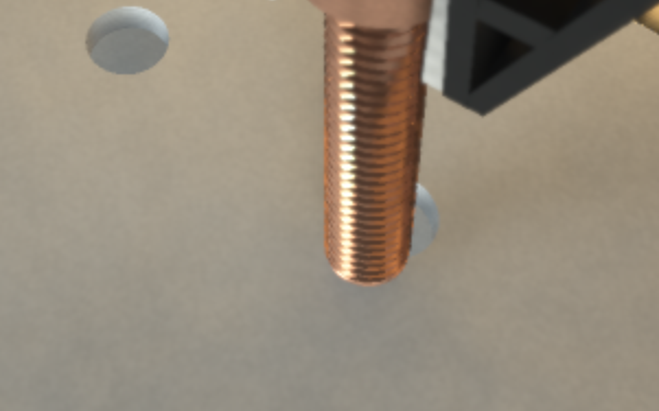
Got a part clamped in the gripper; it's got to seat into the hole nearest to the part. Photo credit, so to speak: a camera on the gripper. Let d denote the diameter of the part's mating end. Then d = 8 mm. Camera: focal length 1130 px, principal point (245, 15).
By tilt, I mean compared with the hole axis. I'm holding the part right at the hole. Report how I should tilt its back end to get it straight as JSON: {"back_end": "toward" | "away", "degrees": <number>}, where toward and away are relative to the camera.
{"back_end": "toward", "degrees": 5}
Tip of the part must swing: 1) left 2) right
1
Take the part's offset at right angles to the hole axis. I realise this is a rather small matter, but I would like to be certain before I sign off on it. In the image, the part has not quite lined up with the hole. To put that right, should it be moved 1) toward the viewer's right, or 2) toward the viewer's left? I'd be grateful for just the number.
1
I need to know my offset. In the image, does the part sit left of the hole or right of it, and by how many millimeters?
Left of it, 1.5 mm
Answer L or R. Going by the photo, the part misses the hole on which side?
L
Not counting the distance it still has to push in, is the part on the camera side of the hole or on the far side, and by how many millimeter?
On the camera side, 4.9 mm.
